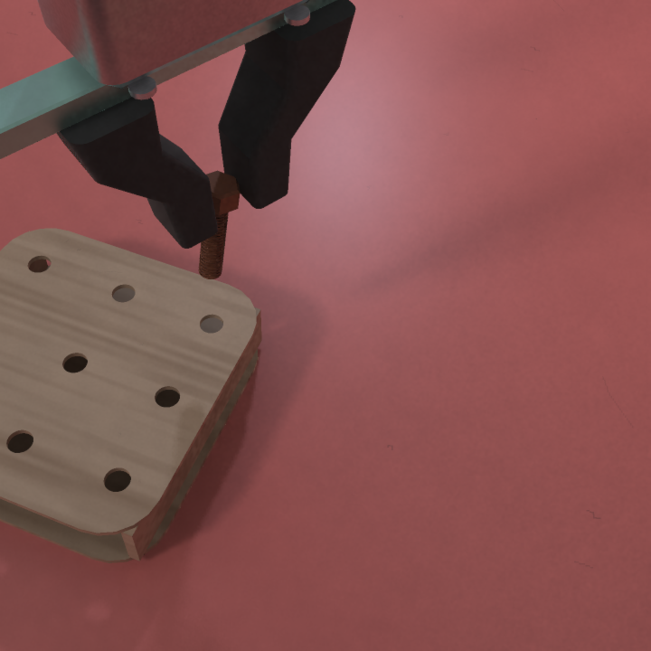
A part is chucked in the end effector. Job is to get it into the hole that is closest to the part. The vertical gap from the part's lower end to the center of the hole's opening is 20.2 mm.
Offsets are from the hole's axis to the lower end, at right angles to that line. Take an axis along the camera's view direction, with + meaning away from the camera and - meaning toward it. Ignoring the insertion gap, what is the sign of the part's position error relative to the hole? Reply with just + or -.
+
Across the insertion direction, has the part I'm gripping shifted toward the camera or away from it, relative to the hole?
It has shifted away from the camera.
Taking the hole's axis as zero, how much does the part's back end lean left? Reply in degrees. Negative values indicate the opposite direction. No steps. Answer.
-8
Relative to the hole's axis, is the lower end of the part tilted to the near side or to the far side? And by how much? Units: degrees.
near side, 6°
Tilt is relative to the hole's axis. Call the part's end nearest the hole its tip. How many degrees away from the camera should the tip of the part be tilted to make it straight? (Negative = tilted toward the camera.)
6°
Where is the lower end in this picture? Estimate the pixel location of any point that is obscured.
(210, 272)
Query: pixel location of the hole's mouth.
(211, 323)
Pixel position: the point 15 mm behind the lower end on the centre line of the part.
(214, 226)
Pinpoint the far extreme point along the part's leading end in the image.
(209, 264)
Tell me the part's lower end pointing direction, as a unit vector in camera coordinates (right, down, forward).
[-0.16, 0.69, 0.71]
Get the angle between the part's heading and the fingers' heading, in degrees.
14°
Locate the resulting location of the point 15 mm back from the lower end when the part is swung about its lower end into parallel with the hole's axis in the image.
(206, 231)
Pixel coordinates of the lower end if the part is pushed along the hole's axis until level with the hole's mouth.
(215, 320)
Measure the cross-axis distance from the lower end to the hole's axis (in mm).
1 mm
